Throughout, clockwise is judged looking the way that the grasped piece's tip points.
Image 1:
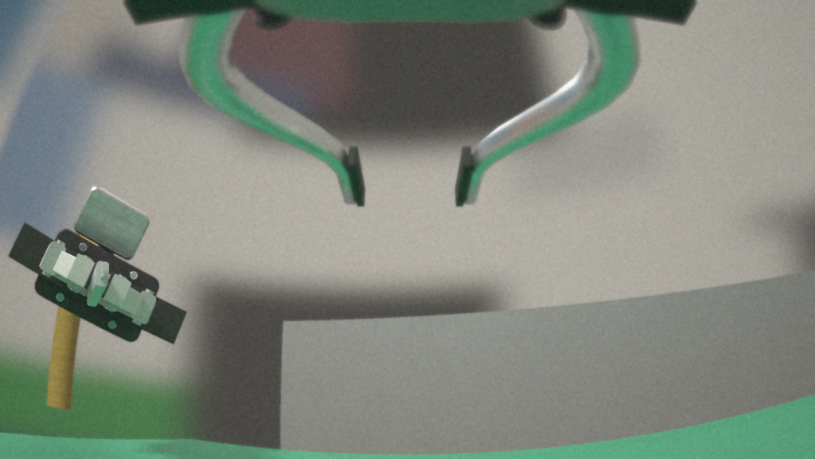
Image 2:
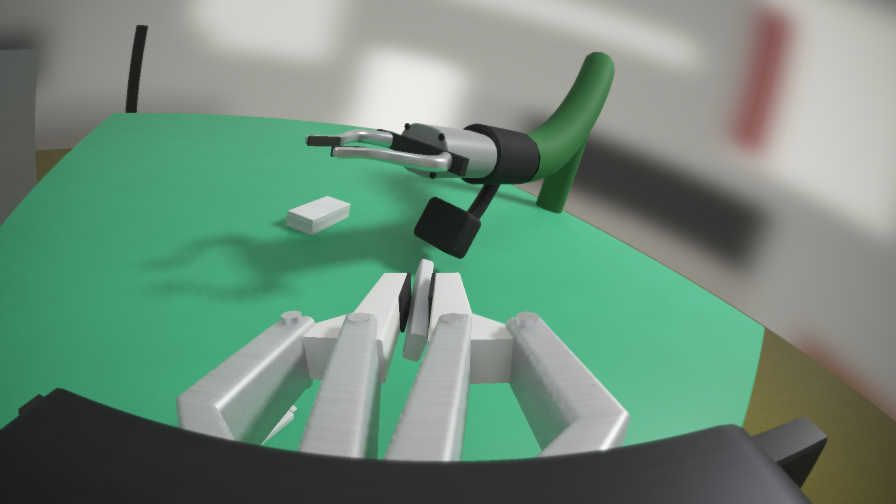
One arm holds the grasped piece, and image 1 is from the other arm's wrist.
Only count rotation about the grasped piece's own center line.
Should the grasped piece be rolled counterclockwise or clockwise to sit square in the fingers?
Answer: counterclockwise
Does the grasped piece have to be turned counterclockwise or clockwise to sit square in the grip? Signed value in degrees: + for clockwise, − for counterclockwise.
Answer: -21
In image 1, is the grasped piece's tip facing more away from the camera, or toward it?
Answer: toward
